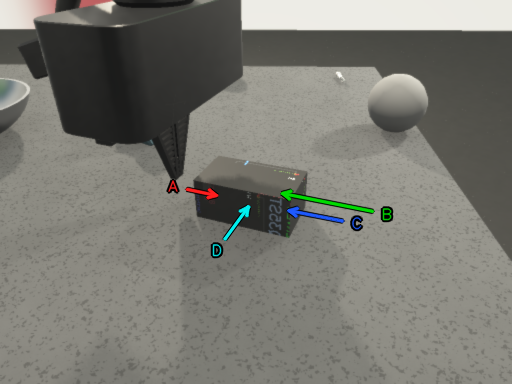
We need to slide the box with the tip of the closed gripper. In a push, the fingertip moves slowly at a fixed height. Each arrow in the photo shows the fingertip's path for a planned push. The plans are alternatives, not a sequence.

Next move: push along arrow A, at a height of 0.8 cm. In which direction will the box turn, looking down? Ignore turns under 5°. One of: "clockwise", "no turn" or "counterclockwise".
no turn

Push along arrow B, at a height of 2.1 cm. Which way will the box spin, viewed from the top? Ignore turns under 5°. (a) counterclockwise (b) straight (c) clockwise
b
